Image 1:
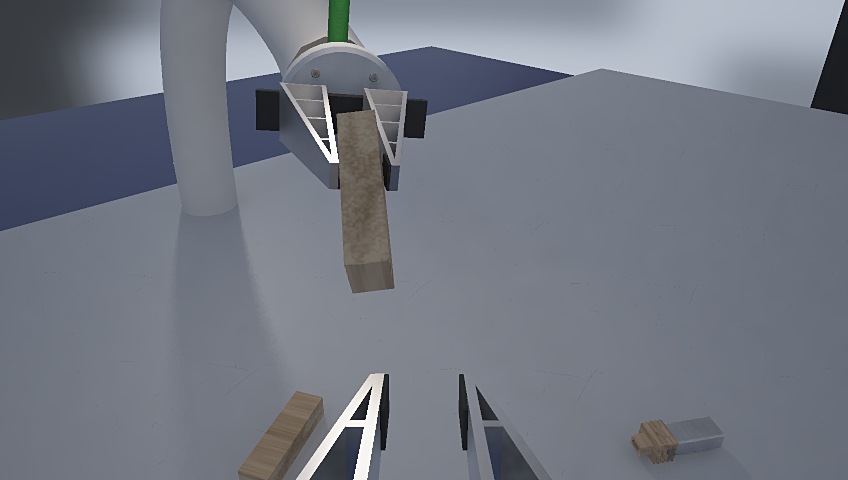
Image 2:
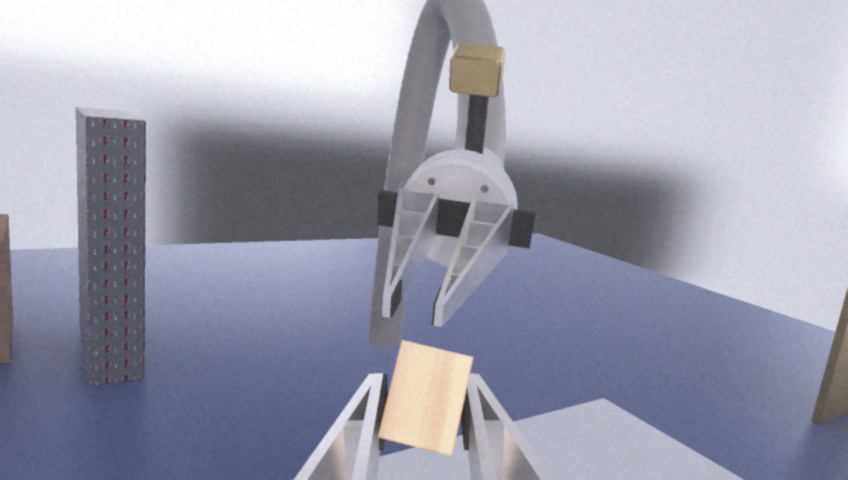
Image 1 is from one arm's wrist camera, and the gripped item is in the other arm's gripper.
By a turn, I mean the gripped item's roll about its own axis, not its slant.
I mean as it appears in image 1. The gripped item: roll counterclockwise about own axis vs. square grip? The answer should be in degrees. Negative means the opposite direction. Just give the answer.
13.5
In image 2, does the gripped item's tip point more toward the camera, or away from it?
Away
